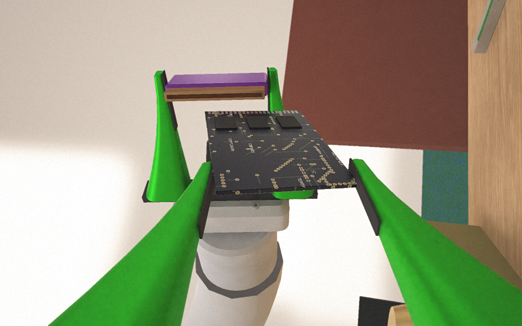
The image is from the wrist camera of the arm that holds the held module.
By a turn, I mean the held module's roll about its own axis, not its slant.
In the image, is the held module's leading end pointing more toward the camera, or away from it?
Away

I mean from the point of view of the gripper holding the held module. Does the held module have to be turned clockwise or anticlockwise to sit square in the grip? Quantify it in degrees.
Anticlockwise, 5°

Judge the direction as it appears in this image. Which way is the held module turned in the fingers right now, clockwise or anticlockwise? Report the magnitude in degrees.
Clockwise, 5°

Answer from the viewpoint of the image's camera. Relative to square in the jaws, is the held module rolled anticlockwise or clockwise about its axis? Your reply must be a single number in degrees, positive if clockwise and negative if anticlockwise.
5

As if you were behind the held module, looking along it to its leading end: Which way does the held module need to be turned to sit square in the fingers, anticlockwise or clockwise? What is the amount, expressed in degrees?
Anticlockwise, 5°
